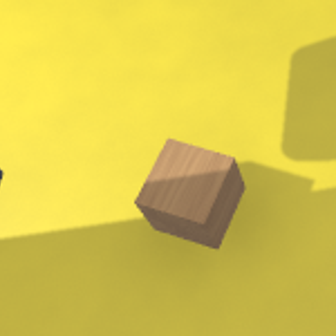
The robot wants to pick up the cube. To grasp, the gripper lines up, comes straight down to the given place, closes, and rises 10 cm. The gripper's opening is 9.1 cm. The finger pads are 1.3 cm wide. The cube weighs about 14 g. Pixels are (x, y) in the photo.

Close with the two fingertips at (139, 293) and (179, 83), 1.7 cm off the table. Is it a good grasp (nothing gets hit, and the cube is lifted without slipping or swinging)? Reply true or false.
true
